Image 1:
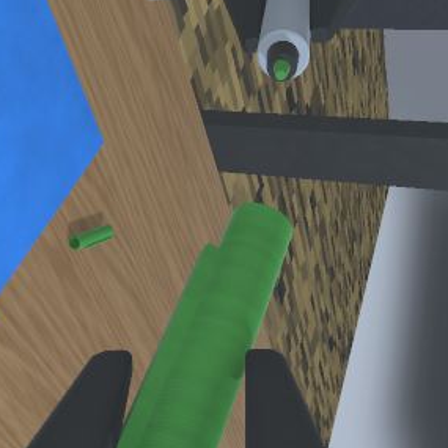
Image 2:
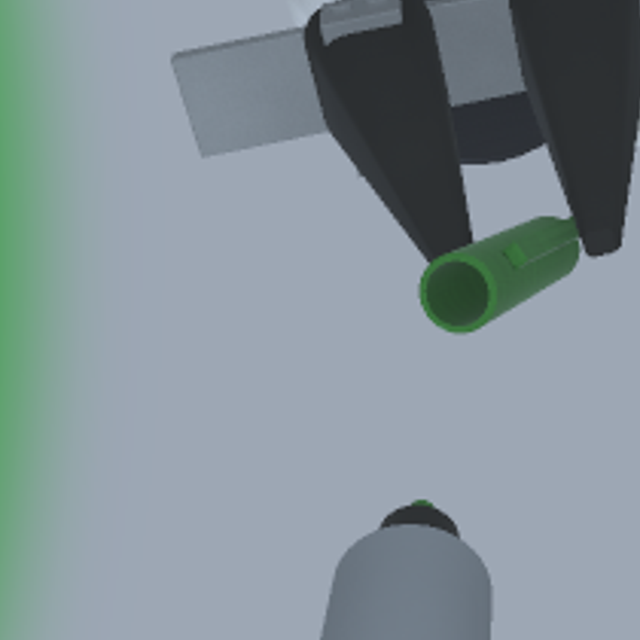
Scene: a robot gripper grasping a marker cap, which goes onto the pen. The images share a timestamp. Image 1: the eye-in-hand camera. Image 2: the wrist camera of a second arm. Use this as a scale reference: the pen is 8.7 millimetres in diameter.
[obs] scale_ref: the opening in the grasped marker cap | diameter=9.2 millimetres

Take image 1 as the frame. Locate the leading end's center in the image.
(262, 223)

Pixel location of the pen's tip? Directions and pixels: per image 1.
(280, 75)

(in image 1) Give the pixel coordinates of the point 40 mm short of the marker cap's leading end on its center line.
(180, 434)

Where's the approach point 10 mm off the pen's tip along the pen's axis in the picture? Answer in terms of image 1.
(278, 92)

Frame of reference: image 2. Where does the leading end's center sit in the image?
(457, 293)

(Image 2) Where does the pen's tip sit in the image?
(422, 511)

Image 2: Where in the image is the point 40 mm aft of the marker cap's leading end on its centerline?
(533, 255)

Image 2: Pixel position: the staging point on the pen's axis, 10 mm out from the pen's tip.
(428, 460)

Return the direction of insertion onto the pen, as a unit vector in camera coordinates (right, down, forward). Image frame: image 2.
[0.00, 0.43, -0.90]

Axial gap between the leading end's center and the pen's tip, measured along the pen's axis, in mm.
60 mm

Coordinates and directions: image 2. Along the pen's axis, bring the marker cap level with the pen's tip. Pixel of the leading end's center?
(432, 531)

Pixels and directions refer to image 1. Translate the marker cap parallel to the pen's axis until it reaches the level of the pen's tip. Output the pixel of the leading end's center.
(278, 84)

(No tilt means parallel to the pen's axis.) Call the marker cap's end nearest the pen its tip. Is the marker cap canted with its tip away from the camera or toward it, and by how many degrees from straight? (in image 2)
Tip toward the camera, 11°

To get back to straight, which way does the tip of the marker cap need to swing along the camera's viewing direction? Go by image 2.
Away from the camera

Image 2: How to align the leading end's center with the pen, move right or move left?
left

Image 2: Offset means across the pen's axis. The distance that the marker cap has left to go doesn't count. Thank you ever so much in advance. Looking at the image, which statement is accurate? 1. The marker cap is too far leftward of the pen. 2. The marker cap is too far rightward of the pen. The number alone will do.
2

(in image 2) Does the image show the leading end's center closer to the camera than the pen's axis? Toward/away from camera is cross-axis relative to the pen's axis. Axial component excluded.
no

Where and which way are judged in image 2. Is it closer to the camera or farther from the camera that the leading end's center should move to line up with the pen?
closer
